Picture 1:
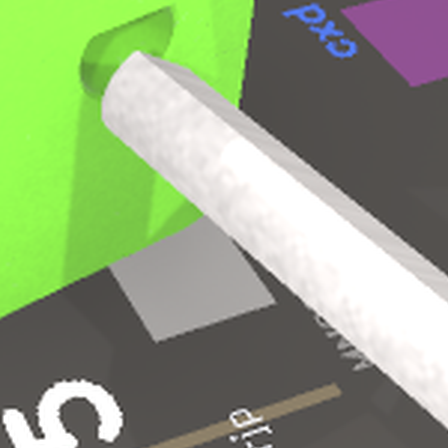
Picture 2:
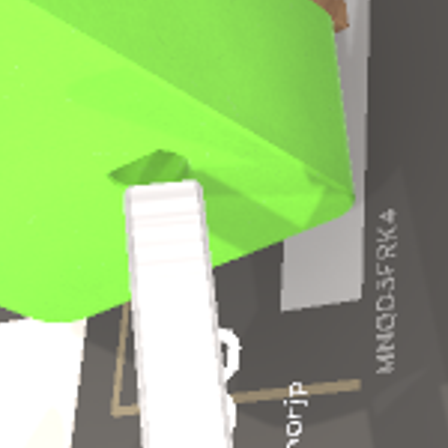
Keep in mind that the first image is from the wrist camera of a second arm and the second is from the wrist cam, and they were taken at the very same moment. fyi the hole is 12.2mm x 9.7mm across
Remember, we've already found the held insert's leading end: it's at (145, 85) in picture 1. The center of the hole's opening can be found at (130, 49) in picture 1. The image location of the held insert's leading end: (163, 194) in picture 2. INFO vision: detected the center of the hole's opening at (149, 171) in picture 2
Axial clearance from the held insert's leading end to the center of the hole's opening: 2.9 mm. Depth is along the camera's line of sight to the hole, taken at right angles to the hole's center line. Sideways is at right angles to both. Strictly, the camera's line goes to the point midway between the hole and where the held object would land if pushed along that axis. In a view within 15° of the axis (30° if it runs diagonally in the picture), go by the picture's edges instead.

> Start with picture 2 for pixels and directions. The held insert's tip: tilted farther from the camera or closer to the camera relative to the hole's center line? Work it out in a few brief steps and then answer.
If it were straight, the held insert would be seen about 62° from end-on
It's seen about 60° from end-on
Its rear end leans 62 - 60 = 2° closer to the camera, so its tip points farther from the camera
Answer: farther

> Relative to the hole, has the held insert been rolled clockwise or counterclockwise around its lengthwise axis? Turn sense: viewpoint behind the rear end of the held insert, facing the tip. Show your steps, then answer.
Across its tip, its midline runs from (123, 198) to (202, 191)
Matched to the hole, that would run from (133, 210) to (193, 179)
So it's rolled about 39° clockwise
Answer: clockwise

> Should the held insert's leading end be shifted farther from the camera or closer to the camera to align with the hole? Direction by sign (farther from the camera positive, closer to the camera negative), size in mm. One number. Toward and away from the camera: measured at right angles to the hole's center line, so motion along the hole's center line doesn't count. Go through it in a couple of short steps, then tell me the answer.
Picture 2: tip at (163, 194), hole at (149, 171)
Picture 1: tip at (145, 85), hole at (130, 49)
Let g be the gap along the axis, d the offset away from picture 2's camera, and s the offset to the right in picture 2
s ≈ 1.9 mm
In picture 2 it looks 3.5 mm out along the axis: 0.88 g + 0.48 d = 3.5
In picture 1 it looks 1.7 mm across the axis (down is positive): 0.98 d - 0.22 s = 1.7
Solving: g = 2.8 mm, d = 2.2 mm
Answer: -2.2

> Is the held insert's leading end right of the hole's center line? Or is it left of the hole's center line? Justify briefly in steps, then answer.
Tip at (163, 194), hole at (149, 171)
Gap along the axis ≈ 2.9 mm
Pushed straight in, it lands at (162, 177)
Its miss has a component of 13.1 px right
Scale that way ≈ 6.71 px/mm
Offset = 13.1 / 6.71 = 2.0 mm
Answer: right

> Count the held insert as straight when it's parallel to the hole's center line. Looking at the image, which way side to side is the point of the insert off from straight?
Left
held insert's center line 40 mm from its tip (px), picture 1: (444, 335)
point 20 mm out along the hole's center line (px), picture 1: (254, 164)
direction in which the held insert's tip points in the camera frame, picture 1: [-0.56, -0.51, 0.65]
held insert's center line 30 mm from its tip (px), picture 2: (182, 388)
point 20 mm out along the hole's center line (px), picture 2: (153, 297)
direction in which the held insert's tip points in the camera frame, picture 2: [-0.11, -0.78, 0.62]
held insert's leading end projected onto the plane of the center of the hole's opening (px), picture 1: (128, 70)
